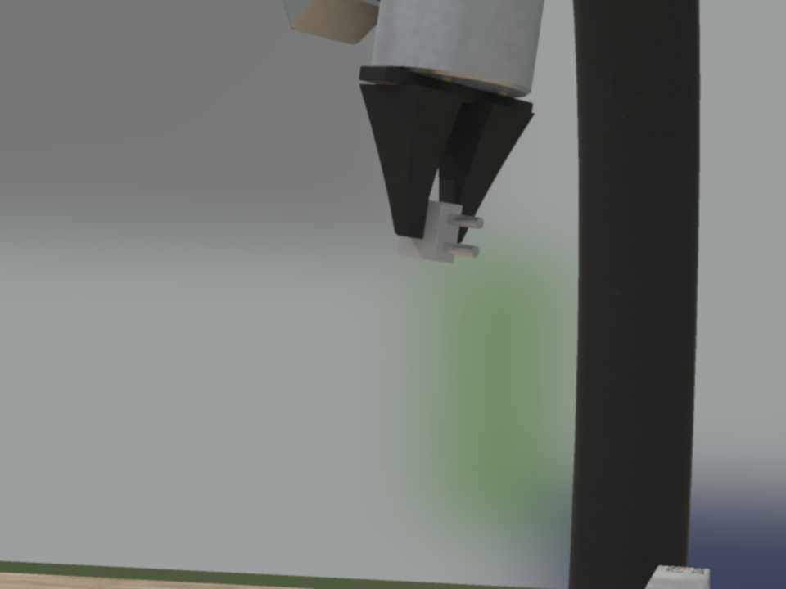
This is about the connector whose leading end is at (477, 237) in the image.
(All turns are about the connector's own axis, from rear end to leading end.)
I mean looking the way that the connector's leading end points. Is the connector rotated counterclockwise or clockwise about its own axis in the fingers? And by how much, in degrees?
0 deg
